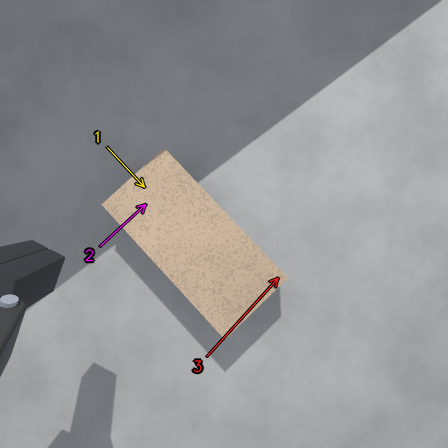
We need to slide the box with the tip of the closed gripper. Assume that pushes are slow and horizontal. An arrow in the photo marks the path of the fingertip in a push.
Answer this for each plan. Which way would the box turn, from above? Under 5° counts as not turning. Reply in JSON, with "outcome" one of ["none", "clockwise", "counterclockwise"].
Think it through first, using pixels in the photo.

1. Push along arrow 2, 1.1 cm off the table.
Center of mass: (195, 241)
Path: (100, 246) to (145, 204)
Looking along the push, its line passes 4.4 cm left of the center of mass.
Pushing on the left turns it clockwise.
Answer: {"outcome": "clockwise"}
